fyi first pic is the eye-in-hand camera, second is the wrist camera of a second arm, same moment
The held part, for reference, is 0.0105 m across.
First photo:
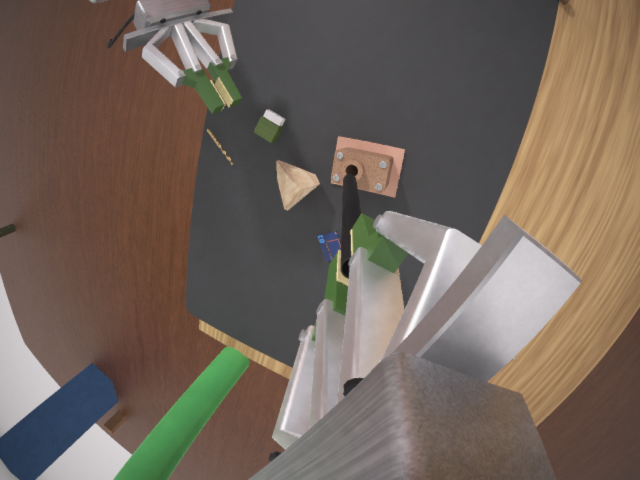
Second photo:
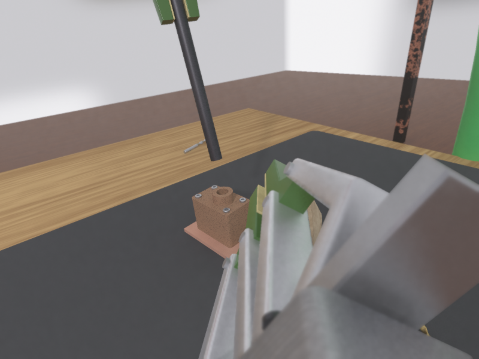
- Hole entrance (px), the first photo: [351, 171]
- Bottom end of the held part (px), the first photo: [349, 180]
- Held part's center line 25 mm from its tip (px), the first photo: [350, 189]
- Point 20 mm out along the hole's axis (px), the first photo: [346, 174]
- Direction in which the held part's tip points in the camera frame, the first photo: [0.08, -0.43, 0.90]
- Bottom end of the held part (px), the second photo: [216, 159]
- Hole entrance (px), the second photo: [222, 191]
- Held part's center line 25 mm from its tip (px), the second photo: [209, 131]
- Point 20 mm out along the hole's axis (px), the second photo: [219, 172]
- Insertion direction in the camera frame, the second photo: [0.08, 0.88, 0.46]
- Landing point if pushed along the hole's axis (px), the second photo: [220, 188]
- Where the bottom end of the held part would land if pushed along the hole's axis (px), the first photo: [357, 175]

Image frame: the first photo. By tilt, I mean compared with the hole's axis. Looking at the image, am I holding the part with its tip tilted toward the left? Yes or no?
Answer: Yes

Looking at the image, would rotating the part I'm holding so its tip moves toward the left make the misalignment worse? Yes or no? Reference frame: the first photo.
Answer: Yes

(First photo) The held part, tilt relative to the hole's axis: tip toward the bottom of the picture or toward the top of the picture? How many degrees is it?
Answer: Up, 5°

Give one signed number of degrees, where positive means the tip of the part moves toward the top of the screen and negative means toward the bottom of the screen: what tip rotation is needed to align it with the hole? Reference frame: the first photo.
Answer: -5

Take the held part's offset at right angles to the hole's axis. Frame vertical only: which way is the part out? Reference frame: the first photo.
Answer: Toward the bottom
